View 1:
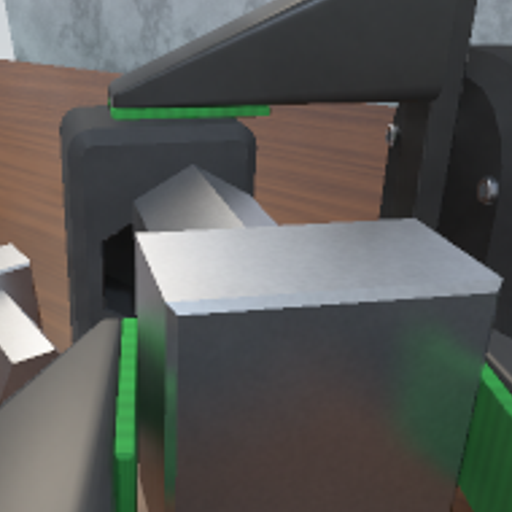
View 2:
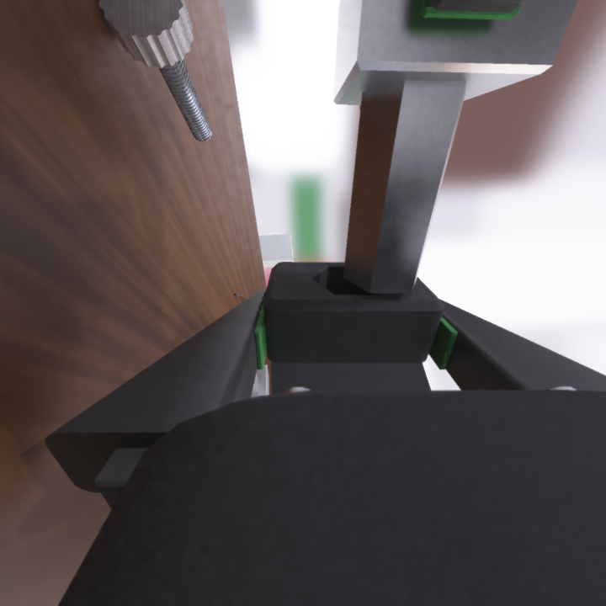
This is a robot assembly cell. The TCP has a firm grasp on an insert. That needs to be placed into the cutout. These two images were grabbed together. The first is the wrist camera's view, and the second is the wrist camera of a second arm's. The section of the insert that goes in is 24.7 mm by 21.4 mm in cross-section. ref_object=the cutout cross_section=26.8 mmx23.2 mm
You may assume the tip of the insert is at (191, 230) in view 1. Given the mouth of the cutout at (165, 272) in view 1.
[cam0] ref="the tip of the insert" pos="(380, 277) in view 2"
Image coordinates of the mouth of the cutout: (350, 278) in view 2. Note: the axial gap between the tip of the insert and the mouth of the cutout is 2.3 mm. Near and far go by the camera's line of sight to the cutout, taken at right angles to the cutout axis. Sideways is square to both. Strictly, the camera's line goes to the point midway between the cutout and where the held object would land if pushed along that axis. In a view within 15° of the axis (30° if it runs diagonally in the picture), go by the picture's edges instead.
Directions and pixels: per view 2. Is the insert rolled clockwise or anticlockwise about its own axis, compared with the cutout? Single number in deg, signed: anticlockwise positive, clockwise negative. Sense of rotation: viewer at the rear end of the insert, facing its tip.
0

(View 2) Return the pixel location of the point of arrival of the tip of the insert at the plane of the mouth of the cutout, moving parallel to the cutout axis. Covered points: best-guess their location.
(379, 283)

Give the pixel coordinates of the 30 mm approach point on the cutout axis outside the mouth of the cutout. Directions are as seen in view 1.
(200, 343)

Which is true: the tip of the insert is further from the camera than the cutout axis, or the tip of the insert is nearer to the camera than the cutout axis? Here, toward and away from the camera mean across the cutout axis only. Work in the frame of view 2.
Nearer

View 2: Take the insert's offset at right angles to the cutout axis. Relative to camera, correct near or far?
Far

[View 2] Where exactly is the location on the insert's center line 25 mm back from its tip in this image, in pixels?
(394, 197)

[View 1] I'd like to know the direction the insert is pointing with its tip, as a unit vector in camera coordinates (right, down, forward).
[-0.17, -0.46, 0.87]

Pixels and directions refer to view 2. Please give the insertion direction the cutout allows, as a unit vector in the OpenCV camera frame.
[-0.01, 0.87, 0.49]

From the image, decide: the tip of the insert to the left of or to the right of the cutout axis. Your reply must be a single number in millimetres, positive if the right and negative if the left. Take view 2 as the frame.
10

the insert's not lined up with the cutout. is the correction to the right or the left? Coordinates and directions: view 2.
to the left

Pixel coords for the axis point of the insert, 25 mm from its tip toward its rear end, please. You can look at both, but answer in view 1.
(224, 282)

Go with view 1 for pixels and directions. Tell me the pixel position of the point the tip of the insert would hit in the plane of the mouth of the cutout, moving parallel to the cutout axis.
(188, 226)

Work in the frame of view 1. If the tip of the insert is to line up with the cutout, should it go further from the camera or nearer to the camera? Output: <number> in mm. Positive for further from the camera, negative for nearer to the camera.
6

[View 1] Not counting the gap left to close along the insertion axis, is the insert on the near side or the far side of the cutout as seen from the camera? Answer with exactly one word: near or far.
near
